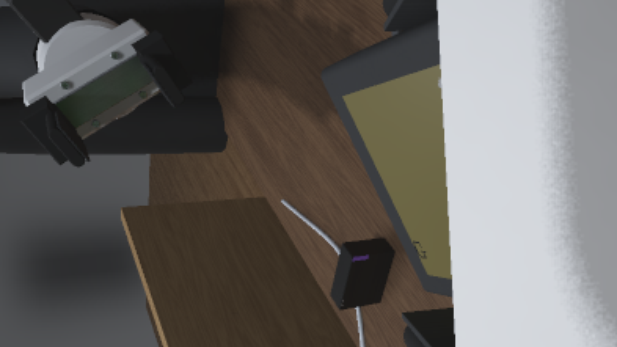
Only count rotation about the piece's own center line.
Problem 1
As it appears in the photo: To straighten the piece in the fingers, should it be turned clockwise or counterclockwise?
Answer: clockwise
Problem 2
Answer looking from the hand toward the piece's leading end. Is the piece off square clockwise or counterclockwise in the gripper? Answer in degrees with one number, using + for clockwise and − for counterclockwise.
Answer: -25
